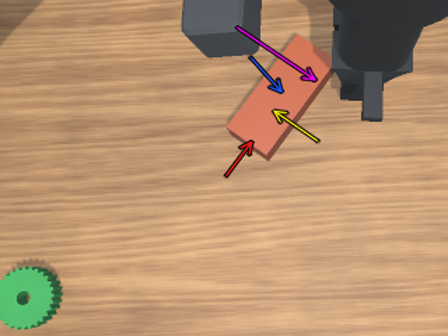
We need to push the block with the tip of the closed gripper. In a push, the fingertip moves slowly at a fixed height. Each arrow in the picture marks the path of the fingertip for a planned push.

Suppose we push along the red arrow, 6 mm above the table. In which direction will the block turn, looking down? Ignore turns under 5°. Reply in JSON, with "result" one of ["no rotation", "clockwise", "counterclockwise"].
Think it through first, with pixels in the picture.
The push goes from (226, 175) to (251, 142).
In the picture, it goes mostly up.
The center of mass is at (282, 98).
The push's line passes through the center of mass.
Pushing up, through the center of mass, slides it with almost no turn.
Answer: {"result": "no rotation"}
